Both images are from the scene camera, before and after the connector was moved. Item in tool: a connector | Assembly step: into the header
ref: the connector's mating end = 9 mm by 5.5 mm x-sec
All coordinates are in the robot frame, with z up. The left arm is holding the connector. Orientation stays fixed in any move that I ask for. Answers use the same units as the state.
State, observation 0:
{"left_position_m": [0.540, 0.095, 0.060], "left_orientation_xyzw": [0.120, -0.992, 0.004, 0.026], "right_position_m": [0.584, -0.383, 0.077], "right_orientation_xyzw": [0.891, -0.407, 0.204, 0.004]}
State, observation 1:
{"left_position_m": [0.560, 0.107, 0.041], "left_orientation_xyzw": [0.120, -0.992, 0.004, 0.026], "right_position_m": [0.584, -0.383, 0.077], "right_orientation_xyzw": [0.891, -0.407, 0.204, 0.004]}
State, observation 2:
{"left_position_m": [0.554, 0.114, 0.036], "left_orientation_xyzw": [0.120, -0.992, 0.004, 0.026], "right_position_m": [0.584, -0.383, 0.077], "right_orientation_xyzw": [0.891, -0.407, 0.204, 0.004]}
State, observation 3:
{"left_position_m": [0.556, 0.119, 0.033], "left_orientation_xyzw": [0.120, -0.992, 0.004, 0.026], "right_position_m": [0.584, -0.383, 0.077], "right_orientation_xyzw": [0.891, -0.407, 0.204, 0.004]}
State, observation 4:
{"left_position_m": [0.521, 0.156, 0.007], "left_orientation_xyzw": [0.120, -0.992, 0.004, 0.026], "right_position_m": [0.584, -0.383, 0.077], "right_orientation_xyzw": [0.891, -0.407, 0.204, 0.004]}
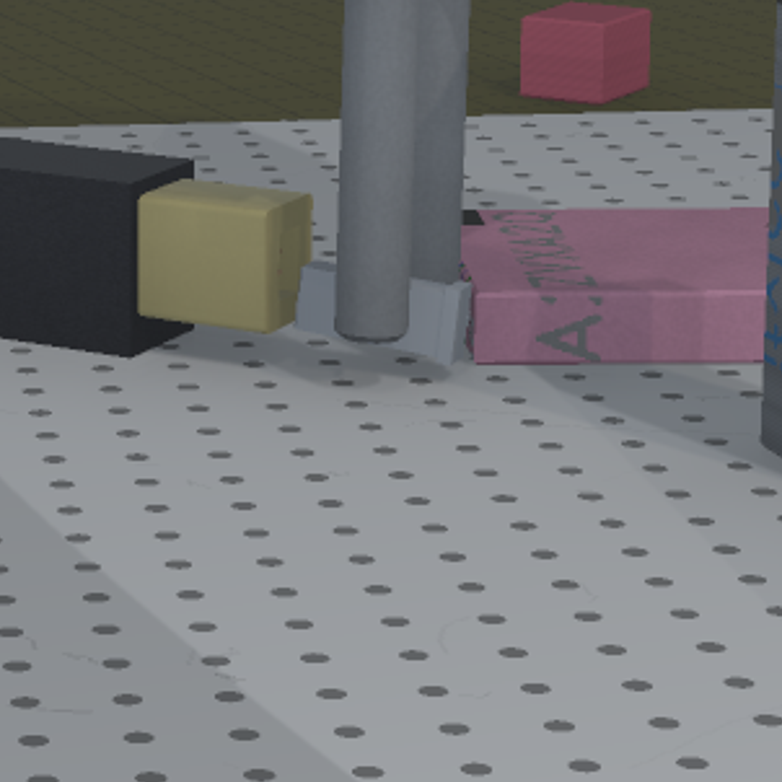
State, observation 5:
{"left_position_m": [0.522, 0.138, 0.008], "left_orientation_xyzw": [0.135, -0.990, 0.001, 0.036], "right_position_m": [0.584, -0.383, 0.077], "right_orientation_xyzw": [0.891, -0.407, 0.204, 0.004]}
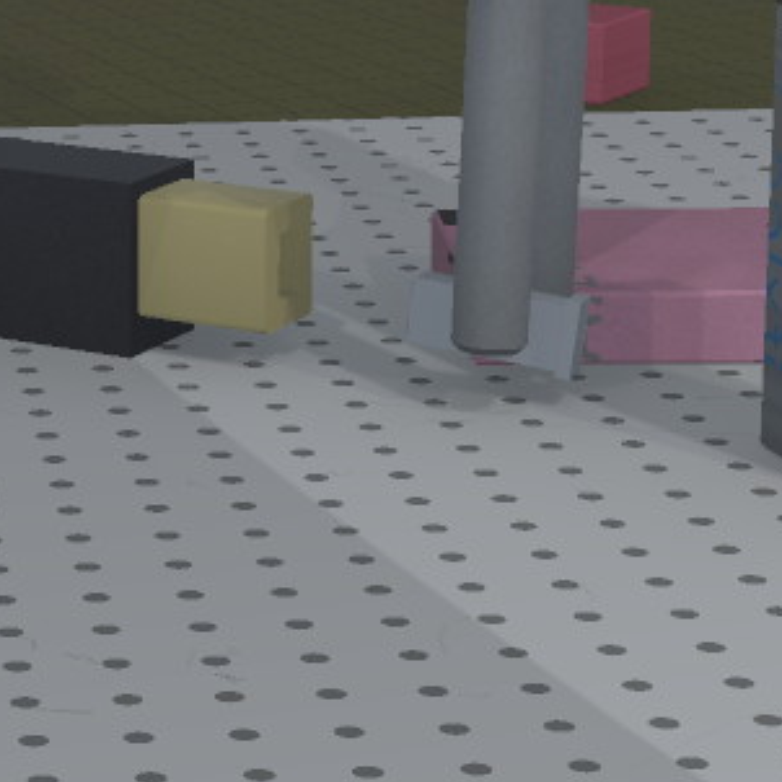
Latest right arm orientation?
[0.891, -0.407, 0.204, 0.004]
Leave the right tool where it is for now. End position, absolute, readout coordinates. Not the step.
[0.584, -0.383, 0.077]
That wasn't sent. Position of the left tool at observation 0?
[0.540, 0.095, 0.060]
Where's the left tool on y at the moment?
0.138
